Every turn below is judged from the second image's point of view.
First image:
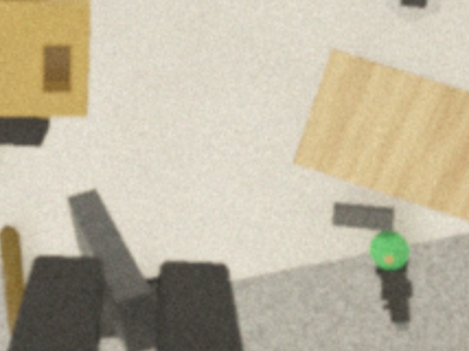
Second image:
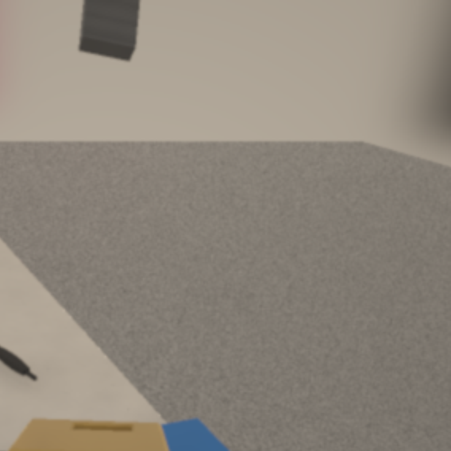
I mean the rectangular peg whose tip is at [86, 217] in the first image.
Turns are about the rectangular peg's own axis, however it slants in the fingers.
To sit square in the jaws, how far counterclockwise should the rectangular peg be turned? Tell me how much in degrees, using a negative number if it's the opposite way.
11.3
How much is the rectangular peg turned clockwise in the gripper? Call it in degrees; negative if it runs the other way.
11.3
